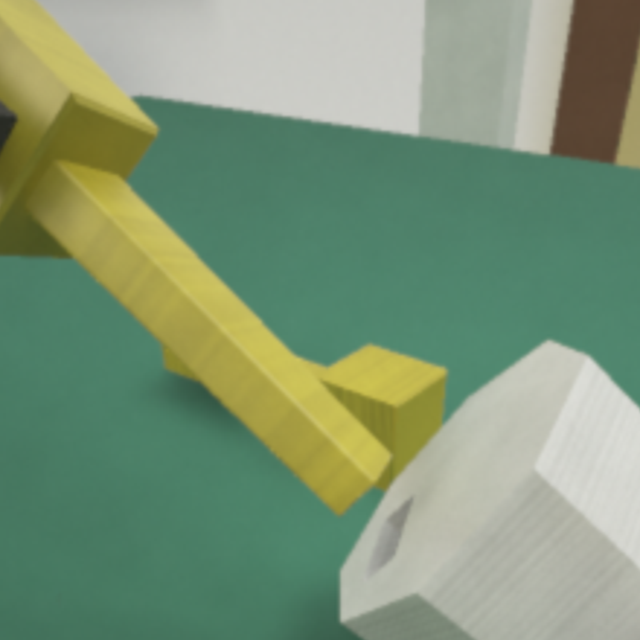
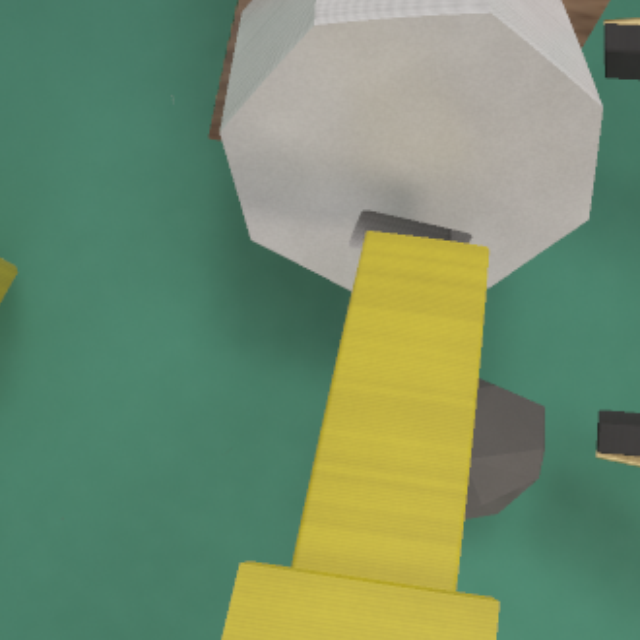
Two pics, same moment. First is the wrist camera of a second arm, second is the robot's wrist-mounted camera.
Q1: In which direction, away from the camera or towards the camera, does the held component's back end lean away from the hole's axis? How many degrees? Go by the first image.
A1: away, 8 degrees
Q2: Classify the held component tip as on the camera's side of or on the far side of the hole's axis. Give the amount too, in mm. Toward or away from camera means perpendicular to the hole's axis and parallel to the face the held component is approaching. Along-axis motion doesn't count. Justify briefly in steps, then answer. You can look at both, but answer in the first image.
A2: The first image: leading end at (367, 485), hole at (388, 537)
The second image: leading end at (425, 257), hole at (410, 239)
Let g be the gap along the axis, d the offset away from the first image's camera, and s the offset downward in the first image
s ≈ -5.9 mm
In the first image it looks 10.6 mm out along the axis: 0.97 g + 0.26 d = 10.6
In the second image it looks 2.9 mm across the axis (right is positive): -0.98 d + 0.22 s = 2.9
Solving: g = 12.1 mm, d = -4.3 mm
=> camera's side, 4.3 mm
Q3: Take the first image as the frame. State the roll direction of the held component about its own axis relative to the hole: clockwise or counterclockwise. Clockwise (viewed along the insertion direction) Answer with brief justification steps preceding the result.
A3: Across its leading end, its midline runs from (351, 501) to (383, 469)
Matched to the hole, that would run from (353, 499) to (382, 471)
So it's rolled about 16° counterclockwise
=> counterclockwise
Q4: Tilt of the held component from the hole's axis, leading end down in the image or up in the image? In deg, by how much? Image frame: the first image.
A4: down, 5 degrees
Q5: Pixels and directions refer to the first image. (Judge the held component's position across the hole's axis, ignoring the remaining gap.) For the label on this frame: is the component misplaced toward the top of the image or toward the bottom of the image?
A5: Top
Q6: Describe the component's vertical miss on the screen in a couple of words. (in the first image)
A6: Too far up
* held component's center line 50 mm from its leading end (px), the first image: (191, 308)
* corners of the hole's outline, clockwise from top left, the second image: (362, 209), (473, 234), (454, 269), (347, 246)
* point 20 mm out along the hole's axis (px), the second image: (414, 308)
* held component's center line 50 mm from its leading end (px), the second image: (393, 460)
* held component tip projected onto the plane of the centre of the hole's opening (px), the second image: (422, 216)
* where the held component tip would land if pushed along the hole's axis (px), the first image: (409, 520)
